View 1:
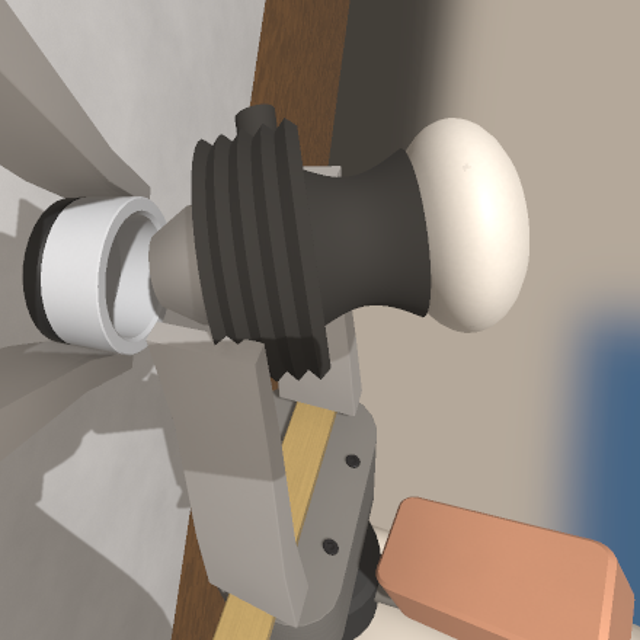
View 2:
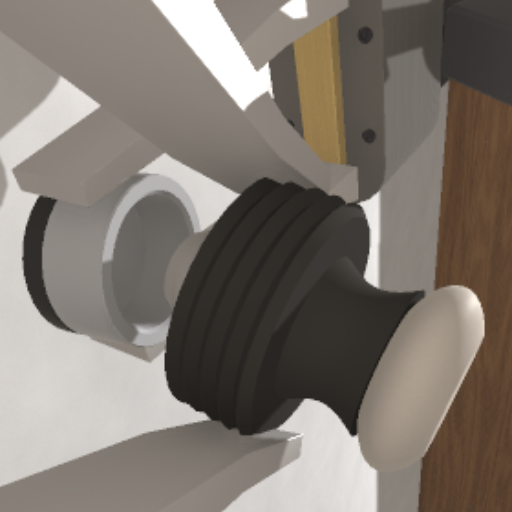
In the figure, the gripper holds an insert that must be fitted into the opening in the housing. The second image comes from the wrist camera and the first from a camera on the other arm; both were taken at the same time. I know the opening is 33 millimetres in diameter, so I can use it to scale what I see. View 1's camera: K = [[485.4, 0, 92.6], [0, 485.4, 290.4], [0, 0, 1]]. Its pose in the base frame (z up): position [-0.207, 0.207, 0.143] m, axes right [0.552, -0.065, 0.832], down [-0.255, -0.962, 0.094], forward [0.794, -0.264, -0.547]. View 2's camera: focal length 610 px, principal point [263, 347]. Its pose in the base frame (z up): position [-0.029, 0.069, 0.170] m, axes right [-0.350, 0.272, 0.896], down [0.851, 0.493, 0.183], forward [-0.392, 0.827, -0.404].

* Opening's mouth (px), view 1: [140, 277]
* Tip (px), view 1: [161, 270]
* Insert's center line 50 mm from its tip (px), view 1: [388, 236]
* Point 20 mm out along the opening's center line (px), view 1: [213, 283]
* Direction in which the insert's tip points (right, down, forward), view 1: [-0.90, 0.13, 0.42]
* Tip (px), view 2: [187, 268]
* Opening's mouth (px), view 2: [158, 263]
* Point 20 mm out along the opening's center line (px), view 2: [229, 274]
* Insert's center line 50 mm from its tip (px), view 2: [372, 356]
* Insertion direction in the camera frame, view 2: [-0.90, -0.18, 0.40]
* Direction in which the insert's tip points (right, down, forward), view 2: [-0.85, -0.43, 0.32]
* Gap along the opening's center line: 6.8 mm
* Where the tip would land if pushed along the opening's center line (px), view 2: [164, 265]
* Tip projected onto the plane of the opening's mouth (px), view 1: [137, 268]
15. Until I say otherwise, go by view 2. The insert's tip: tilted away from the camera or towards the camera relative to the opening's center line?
Towards
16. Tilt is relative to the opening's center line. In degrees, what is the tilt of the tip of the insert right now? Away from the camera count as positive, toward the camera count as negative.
-3°
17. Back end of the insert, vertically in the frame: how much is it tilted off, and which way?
15°, down
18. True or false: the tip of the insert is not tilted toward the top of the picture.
False
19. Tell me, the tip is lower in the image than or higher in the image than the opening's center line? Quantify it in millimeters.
Lower, 0.2 mm
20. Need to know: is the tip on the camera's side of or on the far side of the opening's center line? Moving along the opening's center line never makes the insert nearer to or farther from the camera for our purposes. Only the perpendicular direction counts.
Far side
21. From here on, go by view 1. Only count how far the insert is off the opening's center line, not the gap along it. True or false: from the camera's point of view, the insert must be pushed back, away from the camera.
True
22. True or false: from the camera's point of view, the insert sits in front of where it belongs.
True
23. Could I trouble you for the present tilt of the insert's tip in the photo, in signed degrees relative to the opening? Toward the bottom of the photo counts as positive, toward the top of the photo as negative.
+13°
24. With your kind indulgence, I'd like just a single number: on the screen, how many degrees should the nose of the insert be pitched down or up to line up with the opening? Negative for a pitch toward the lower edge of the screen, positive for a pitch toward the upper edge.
+13°
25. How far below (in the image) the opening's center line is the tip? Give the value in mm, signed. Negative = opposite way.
-2.1
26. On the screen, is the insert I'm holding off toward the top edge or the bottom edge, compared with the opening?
top
